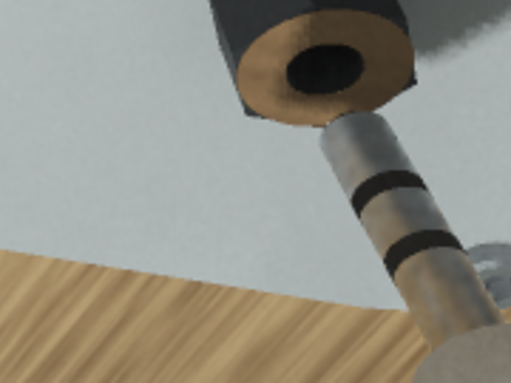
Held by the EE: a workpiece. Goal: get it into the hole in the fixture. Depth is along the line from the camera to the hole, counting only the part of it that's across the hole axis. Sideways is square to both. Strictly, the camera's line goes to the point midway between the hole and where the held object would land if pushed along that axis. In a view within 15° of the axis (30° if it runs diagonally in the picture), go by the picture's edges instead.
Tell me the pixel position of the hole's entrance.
(324, 69)
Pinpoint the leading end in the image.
(349, 127)
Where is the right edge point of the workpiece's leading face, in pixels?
(373, 119)
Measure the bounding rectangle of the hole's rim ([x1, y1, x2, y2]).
[284, 42, 364, 94]
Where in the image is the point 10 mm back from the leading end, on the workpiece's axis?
(445, 295)
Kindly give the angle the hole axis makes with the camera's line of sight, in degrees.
51°
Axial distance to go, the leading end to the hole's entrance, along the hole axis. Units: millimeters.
3.3 mm
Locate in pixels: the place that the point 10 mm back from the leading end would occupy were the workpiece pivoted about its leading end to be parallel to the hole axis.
(422, 297)
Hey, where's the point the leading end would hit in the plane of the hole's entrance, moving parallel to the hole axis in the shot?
(328, 77)
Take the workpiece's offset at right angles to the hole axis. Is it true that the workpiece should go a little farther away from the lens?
No
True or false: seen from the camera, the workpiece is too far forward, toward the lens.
False
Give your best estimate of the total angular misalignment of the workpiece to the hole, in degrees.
6°
